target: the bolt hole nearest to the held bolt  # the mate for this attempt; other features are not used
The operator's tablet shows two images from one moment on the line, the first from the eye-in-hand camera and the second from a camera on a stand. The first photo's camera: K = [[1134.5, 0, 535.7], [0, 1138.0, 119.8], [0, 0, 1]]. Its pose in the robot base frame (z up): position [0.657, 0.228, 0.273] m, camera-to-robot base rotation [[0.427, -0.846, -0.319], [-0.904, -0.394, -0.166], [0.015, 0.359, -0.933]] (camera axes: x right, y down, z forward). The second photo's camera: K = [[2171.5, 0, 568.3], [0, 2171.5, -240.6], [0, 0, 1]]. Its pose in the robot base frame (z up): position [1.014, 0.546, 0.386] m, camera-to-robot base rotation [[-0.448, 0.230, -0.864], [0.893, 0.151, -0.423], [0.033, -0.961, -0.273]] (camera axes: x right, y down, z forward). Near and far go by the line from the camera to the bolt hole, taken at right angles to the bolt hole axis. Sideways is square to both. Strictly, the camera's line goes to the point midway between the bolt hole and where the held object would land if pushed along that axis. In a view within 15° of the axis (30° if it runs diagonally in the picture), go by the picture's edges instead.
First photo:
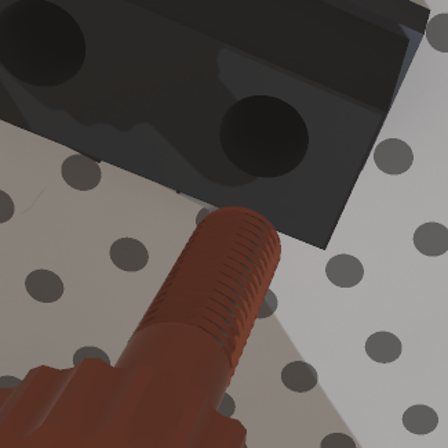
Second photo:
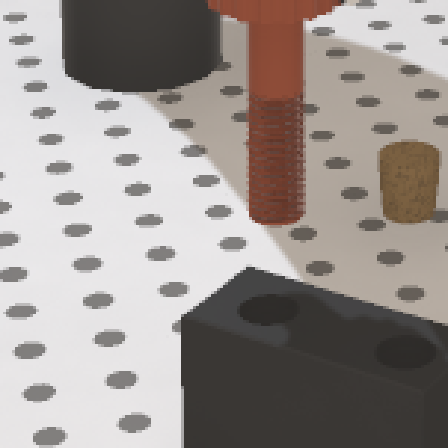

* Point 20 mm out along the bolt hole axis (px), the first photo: (240, 179)
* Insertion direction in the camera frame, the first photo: [-0.01, -0.36, 0.93]
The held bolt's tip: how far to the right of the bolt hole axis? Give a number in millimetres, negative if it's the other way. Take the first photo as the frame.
4.9
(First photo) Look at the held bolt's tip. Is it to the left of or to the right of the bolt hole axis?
Right
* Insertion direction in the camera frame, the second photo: [-0.03, 0.96, 0.27]
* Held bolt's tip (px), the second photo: (276, 214)
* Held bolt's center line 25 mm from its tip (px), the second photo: (276, 132)
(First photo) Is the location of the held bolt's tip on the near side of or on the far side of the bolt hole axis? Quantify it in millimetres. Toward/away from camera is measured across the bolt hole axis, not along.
Far side, 9.7 mm
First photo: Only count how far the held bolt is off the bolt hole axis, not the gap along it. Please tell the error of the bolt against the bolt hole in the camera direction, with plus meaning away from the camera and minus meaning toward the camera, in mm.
+9.7 mm
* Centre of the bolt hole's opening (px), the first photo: (264, 137)
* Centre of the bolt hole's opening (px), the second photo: (268, 309)
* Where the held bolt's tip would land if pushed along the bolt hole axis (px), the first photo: (266, 188)
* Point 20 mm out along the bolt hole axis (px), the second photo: (268, 245)
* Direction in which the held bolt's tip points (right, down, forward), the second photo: [-0.03, 0.96, 0.27]
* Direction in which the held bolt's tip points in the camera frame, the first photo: [-0.01, -0.36, 0.93]
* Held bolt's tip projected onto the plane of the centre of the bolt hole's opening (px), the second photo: (276, 290)
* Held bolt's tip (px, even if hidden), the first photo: (237, 244)
